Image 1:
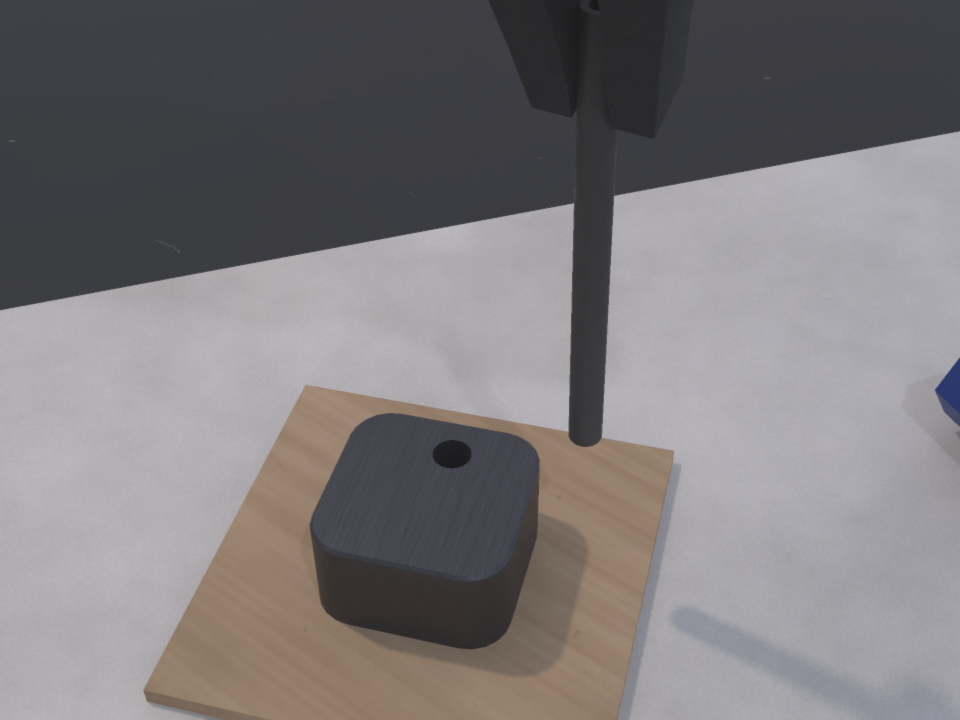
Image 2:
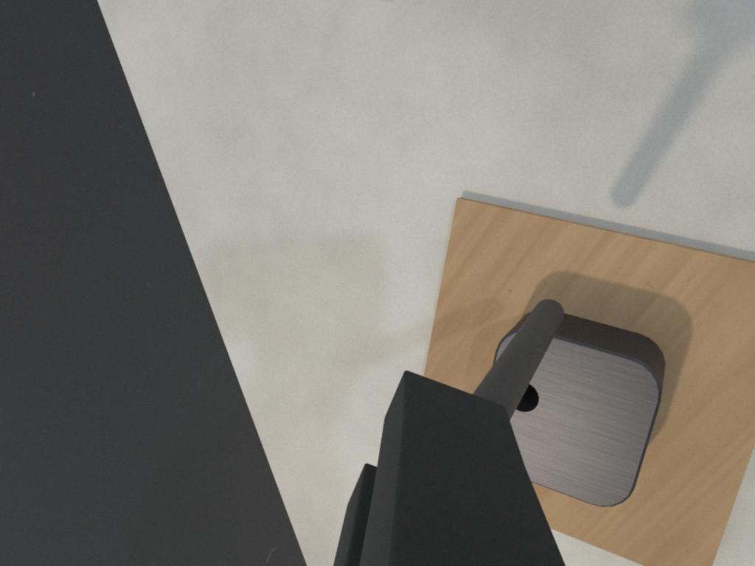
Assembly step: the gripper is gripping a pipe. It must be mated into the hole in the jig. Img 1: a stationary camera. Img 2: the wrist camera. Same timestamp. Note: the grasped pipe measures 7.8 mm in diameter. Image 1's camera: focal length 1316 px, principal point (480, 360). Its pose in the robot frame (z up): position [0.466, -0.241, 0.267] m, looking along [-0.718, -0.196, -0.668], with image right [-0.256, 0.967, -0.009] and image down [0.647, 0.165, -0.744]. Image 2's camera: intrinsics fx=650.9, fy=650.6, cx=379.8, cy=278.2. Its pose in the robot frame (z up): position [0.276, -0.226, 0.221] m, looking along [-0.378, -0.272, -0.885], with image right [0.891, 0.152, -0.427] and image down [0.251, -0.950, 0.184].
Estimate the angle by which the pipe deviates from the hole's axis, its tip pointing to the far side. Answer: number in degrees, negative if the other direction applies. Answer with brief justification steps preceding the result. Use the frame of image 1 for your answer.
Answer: If it were straight, the pipe would be seen about 45° from end-on
It's seen about 43° from end-on
Its back end leans 45 - 43 = 2° to the near side, so its tip points to the far side
Answer: 2
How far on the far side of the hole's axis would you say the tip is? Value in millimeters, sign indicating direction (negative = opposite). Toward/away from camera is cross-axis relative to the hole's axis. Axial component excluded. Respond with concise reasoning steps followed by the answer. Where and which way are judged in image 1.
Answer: Image 1: tip at (585, 434), hole at (452, 454)
Image 2: tip at (549, 313), hole at (523, 397)
Let g be the gap along the axis, d the offset away from image 1's camera, and s the offset to the right in image 1
s ≈ 31.8 mm
In image 1 it looks 3.5 mm out along the axis: 0.69 g + 0.72 d - 0.05 s = 3.5
In image 2 it looks -6.4 mm across the axis (right is positive): -0.85 d - 0.52 s = -6.4
Solving: g = 19.8 mm, d = -11.9 mm
Answer: -11.9
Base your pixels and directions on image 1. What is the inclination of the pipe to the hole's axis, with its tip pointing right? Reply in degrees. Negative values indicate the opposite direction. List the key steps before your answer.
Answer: Tip at (585, 434)
50 mm back along its center line: (591, 268)
If it were straight, that would be at (596, 262)
The difference has a component of 5.0 px left
At about 4.88 px/mm, that's 5.0 / 4.88 = 1.0 mm
Its back end leans asin(1.0 / 50) = 1° that way, so its tip points right
Answer: 1
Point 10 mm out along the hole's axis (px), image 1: (451, 425)
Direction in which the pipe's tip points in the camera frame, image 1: [0.03, 0.72, 0.70]
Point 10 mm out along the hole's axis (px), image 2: (515, 408)
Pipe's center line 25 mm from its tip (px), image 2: (532, 340)
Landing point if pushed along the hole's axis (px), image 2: (562, 297)
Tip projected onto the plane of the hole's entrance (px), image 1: (581, 492)
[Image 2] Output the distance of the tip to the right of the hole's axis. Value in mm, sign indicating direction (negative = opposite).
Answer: 10.1
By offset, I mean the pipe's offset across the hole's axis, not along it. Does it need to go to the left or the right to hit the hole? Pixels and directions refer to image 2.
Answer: left
